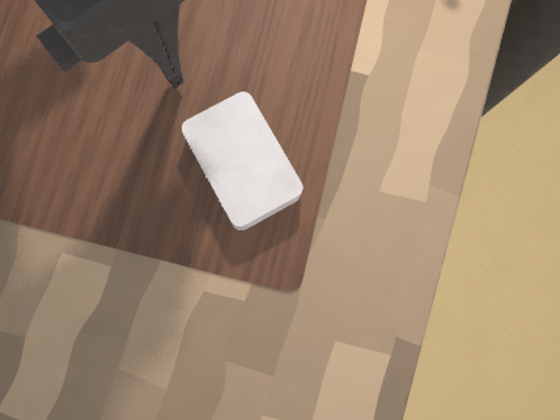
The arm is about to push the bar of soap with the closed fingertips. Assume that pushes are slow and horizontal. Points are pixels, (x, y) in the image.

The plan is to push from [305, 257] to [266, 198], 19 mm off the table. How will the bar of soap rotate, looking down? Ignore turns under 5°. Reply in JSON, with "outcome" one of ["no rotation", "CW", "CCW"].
{"outcome": "no rotation"}
